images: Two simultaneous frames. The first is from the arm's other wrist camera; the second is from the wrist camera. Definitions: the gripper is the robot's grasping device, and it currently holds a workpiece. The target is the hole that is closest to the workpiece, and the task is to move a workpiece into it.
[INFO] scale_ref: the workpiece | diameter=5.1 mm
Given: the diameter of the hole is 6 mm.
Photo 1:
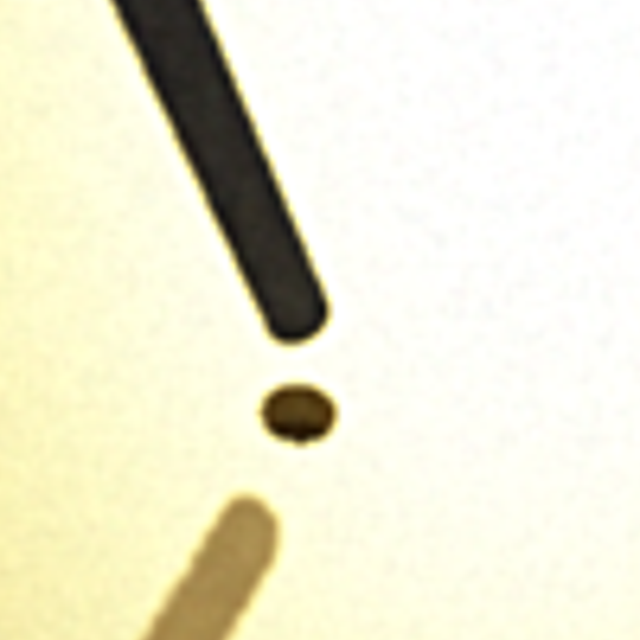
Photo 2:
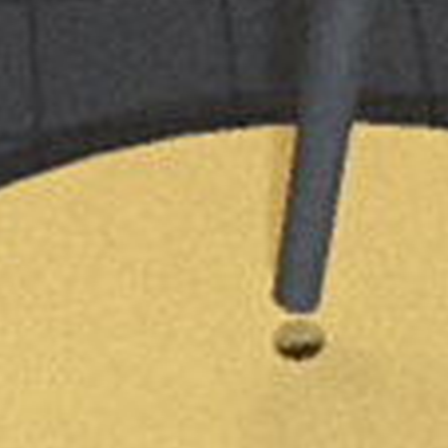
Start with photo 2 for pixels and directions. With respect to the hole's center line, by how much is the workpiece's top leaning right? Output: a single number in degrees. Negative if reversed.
18
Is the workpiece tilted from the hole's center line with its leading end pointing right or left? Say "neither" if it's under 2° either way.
Left
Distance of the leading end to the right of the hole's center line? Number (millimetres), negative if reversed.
0.5
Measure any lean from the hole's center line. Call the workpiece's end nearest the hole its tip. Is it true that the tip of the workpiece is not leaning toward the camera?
No
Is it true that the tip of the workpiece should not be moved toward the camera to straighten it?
Yes
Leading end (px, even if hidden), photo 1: (300, 321)
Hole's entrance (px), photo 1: (298, 413)
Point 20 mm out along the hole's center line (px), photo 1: (311, 190)
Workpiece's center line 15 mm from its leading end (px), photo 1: (229, 162)
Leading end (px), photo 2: (295, 302)
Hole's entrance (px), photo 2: (299, 339)
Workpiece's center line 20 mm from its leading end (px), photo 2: (323, 131)
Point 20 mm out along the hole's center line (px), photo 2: (267, 203)
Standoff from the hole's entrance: 7.4 mm
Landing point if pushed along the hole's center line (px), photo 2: (306, 348)
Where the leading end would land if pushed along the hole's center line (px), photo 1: (296, 397)
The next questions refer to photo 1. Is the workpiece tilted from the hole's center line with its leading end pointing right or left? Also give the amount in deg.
19° right
